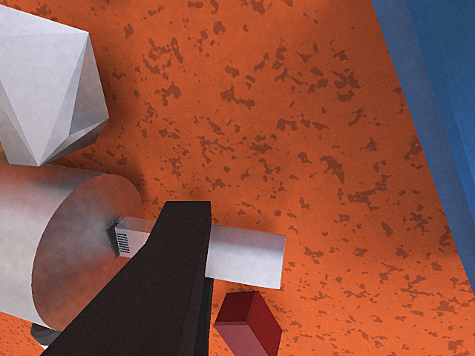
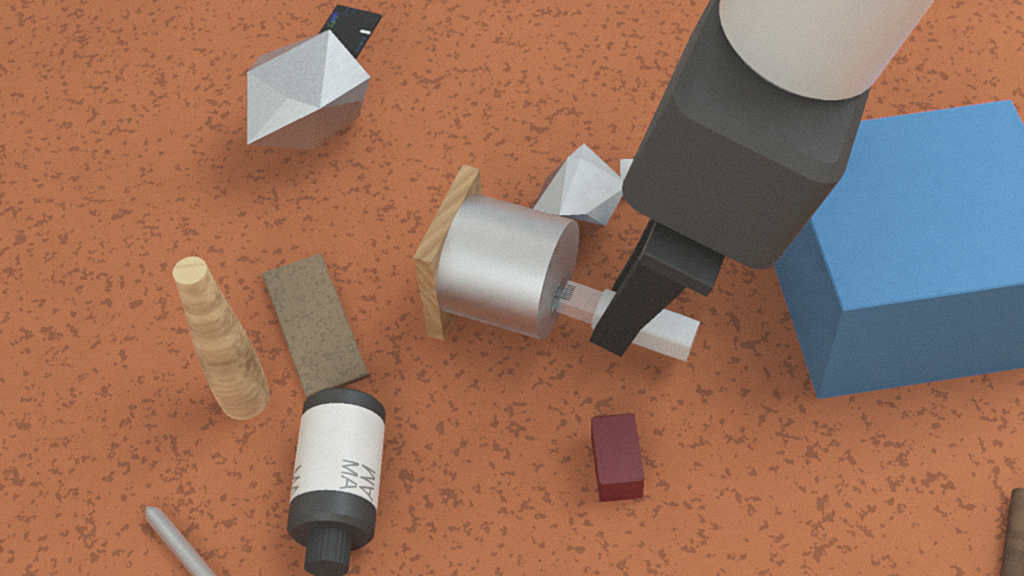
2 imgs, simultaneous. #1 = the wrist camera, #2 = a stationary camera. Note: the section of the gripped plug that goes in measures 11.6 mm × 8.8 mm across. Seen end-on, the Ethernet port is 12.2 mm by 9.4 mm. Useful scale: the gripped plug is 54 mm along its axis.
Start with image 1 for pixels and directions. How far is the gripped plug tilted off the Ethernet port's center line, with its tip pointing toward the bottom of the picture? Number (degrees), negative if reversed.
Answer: 3
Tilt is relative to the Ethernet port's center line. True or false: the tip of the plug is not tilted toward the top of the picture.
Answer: True
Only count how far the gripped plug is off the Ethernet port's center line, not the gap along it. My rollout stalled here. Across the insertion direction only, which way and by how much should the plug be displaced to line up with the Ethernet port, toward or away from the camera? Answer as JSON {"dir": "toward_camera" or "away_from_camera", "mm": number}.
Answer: {"dir": "away_from_camera", "mm": 0.7}
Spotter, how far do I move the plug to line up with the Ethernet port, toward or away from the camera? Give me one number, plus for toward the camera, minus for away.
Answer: -0.7 mm
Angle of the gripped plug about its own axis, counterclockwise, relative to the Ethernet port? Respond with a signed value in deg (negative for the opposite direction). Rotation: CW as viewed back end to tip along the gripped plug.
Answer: -5
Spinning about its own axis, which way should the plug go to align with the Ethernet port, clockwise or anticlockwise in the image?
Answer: It should go anticlockwise.
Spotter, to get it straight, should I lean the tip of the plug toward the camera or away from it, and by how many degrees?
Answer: Away from the camera, 4°
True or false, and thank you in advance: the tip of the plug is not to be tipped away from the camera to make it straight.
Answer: False
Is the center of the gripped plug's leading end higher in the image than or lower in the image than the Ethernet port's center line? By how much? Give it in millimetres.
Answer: Higher, 0.6 mm
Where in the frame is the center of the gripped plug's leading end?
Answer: (122, 236)
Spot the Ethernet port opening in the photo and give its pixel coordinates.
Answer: (118, 237)
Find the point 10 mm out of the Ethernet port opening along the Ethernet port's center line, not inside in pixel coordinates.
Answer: (144, 242)
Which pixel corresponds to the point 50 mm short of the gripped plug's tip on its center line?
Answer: (271, 260)
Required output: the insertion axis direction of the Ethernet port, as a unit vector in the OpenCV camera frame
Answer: [-0.95, -0.14, 0.27]
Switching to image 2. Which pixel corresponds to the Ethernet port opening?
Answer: (557, 296)
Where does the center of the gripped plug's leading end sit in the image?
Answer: (562, 295)
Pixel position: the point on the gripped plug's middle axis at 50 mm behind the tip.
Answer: (684, 338)
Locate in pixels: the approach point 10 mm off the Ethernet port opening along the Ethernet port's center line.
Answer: (581, 303)
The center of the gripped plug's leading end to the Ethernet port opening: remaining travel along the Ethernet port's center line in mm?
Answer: 1.7 mm
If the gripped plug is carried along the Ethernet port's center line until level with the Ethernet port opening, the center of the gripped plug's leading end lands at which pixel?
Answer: (557, 294)
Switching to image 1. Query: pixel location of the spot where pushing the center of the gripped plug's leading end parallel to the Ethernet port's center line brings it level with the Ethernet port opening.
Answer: (118, 235)
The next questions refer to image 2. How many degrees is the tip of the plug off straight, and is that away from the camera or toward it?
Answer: 4°, toward the camera
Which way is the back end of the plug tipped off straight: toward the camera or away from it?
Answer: The back end is tipped away from the camera.
